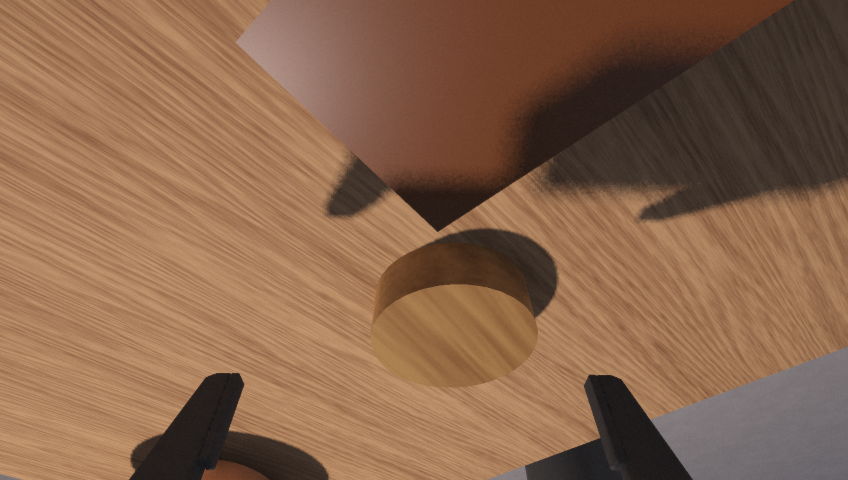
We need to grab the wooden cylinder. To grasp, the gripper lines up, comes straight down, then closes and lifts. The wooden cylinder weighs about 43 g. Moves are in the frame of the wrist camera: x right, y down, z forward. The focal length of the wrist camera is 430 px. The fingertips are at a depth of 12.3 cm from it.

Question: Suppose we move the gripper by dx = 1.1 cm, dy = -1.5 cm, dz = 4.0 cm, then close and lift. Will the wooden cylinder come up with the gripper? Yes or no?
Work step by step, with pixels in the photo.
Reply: Open fingertips: (317, 303) and (575, 305)
Their height above the table: 1.5 cm
Way in: clear.
The fingers overlap it by 0.7 cm from their tips.
Width at the pads: 5.8 cm
Once gripped, the pads press on it about 20° from head-on.
Weight: about 43 g
Center of mass: (452, 320), 1.4 cm horizontally from the middle of where it's gripped
The pads can hold that.
Answer: Yes

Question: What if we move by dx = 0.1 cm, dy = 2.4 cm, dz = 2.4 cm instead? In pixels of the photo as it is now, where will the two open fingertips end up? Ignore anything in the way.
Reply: (275, 427) and (562, 428)

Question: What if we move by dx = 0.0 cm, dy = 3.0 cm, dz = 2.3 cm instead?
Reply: (271, 445) and (559, 446)

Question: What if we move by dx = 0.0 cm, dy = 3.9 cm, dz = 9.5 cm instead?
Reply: (322, 394) and (515, 395)
